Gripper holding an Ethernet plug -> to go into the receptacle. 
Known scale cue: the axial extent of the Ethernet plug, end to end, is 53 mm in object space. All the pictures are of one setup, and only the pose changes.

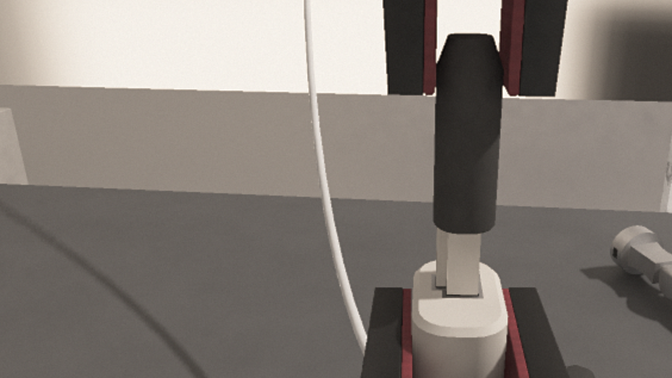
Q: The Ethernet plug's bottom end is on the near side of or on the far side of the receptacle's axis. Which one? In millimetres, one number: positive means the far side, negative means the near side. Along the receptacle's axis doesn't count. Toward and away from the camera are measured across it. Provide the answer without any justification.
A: 0
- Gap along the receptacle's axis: 0 mm

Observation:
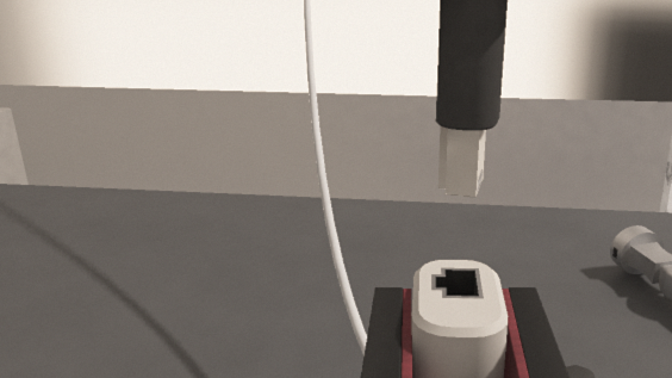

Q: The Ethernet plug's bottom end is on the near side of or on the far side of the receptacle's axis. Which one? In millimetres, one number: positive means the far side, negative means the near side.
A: 8
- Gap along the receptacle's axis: 19 mm

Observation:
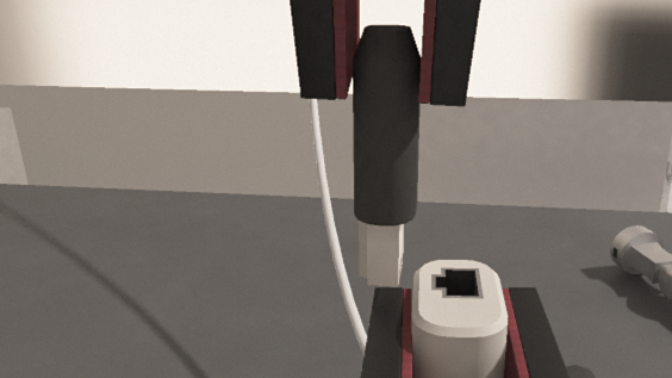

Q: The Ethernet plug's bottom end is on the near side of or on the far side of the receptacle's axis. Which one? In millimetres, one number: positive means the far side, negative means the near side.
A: 0
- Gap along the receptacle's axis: 2 mm

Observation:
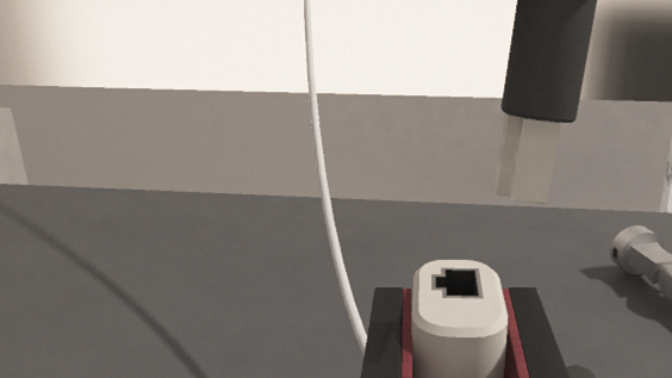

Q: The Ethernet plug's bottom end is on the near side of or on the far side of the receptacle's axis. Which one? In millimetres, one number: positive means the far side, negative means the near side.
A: -9
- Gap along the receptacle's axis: 25 mm

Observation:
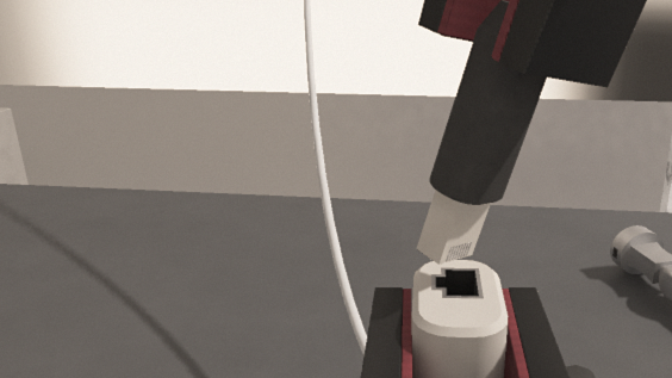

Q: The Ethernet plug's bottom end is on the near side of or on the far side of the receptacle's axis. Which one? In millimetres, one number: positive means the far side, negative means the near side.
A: 0
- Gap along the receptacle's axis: 7 mm

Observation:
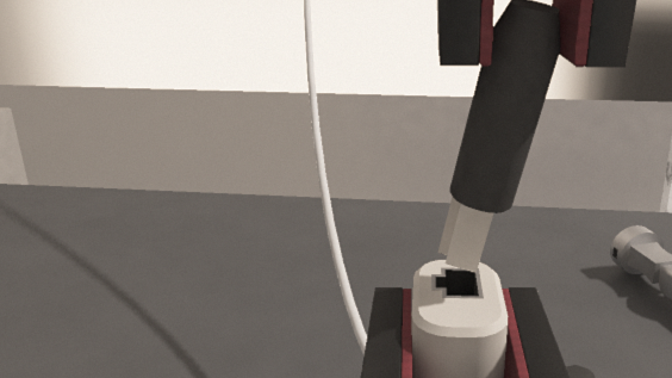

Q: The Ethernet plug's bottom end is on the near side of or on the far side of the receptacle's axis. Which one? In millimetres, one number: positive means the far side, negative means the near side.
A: -2
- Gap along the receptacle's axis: 8 mm
